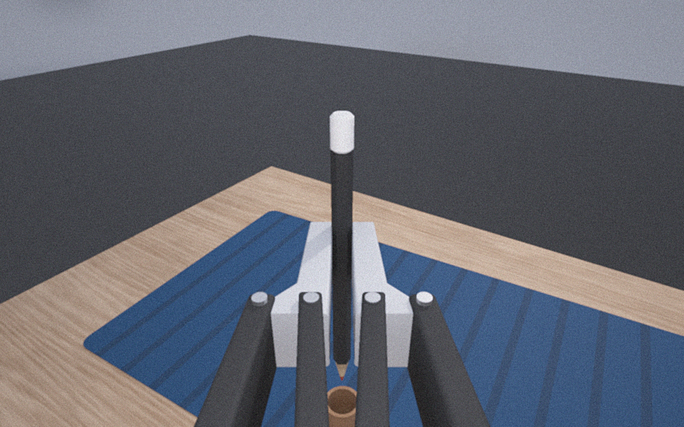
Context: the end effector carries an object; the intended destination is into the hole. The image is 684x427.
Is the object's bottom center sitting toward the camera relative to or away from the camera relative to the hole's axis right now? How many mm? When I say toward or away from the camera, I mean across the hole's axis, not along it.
Away, 3 mm
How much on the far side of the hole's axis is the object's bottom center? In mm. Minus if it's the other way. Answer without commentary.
3
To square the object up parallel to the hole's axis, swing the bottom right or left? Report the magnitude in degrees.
0 degrees
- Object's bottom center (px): (341,379)
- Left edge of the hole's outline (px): (327,401)
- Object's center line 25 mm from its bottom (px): (341,342)
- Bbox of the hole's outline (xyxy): [327, 388, 357, 414]
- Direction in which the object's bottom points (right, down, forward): [0.00, 0.86, 0.50]
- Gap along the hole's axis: 11 mm
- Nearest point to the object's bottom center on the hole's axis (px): (342,385)
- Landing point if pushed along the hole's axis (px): (341,395)
